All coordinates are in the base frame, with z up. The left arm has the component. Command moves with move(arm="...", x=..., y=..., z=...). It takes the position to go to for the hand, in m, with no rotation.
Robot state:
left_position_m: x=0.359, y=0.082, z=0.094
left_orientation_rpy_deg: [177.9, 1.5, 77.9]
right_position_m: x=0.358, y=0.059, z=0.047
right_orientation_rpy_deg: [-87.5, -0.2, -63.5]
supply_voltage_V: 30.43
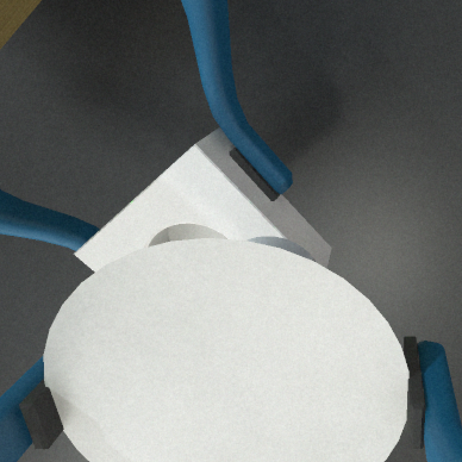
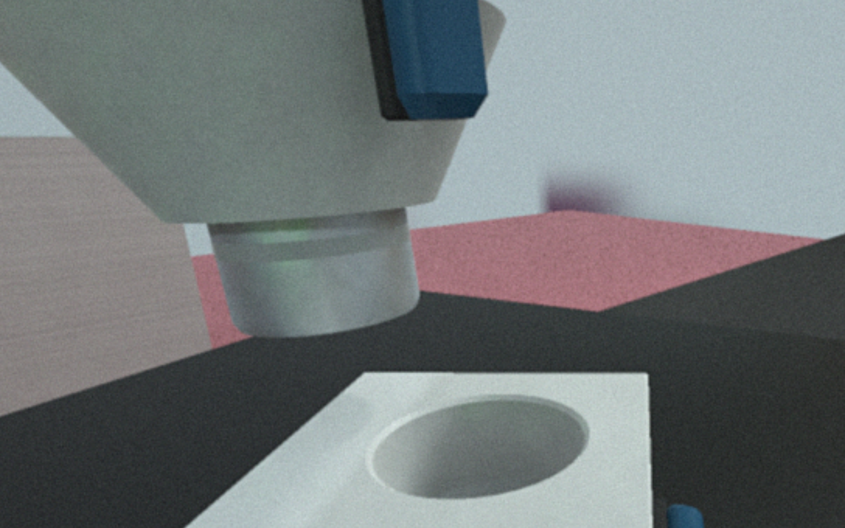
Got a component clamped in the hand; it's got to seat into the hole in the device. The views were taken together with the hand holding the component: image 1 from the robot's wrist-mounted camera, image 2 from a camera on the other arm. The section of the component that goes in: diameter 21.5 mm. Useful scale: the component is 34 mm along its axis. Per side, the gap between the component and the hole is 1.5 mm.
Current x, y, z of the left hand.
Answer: x=0.359, y=0.082, z=0.094
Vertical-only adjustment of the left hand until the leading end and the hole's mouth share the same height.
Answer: move(arm="left", x=0.359, y=0.082, z=0.081)
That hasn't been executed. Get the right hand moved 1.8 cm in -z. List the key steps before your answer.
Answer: Now at x=0.358, y=0.059, z=0.047
Move by x=0.000, y=0.000, z=-0.018
x: 0.358 + 0.000 = 0.358
y: 0.059 + 0.000 = 0.059
z: 0.047 - 0.018 = 0.029
So: move(arm="right", x=0.358, y=0.059, z=0.029)
